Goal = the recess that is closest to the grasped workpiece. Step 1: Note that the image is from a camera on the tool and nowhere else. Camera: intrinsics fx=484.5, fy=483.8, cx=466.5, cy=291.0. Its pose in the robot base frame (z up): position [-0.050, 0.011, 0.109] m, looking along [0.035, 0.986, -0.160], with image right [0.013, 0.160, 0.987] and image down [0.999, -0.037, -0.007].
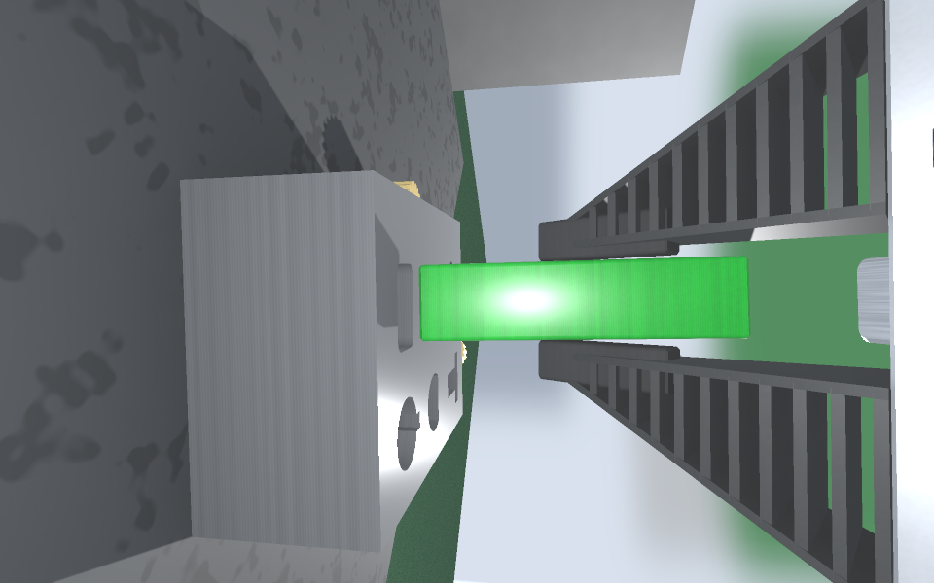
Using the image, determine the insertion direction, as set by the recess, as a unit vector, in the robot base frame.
[0.00, 0.00, -1.00]
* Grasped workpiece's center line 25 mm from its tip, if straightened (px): (525, 302)
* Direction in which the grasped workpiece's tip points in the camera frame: [-0.99, 0.02, 0.13]

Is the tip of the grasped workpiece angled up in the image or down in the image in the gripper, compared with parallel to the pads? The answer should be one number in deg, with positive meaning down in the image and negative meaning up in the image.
+1
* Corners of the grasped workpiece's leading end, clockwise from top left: (418, 267), (426, 270), (427, 335), (419, 338)

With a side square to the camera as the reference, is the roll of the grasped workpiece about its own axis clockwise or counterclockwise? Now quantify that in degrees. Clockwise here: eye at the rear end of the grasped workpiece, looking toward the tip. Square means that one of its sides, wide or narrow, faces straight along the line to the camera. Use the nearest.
0°

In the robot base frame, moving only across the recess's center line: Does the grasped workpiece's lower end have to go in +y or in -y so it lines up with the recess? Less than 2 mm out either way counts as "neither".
neither

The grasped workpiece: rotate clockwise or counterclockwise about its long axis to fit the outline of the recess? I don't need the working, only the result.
Counterclockwise
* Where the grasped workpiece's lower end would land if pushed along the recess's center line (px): (405, 303)
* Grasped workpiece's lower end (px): (423, 303)

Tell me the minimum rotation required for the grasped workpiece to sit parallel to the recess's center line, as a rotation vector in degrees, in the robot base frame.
[2, 1, 0]

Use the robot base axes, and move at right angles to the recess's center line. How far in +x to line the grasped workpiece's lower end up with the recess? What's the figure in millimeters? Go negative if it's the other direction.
+1
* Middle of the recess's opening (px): (405, 306)
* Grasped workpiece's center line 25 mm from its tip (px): (525, 301)
